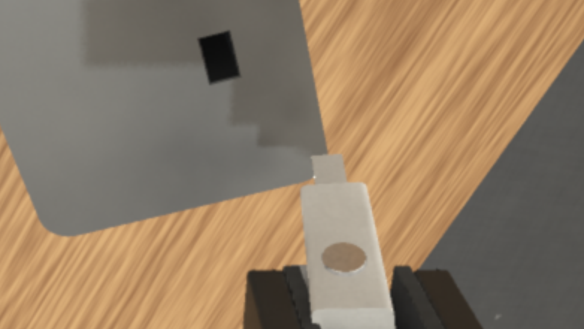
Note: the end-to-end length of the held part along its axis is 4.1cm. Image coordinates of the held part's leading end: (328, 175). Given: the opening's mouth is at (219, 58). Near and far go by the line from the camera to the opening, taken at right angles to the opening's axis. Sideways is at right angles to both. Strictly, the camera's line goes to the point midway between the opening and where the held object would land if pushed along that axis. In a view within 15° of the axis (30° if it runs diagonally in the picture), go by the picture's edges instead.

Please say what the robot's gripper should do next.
Tilt the held part's tail end 9.6° to the right and 5.8° further from the camera, pivoting on its leading end. Twist it 4.2° anticlockwise, as seen from its tail end. Shift the held part 11 mm to the left and 24 mm nearer to the camera. Then slide it straight in.

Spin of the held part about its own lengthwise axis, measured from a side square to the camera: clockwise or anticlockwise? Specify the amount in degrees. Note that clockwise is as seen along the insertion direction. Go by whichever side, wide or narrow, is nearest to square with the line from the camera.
2.1° clockwise

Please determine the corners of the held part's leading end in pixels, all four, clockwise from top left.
(312, 155), (341, 153), (345, 195), (316, 196)

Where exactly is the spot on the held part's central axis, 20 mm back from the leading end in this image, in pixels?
(340, 255)

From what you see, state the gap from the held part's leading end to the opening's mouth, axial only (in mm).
11

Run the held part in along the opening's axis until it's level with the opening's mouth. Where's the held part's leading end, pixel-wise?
(312, 138)
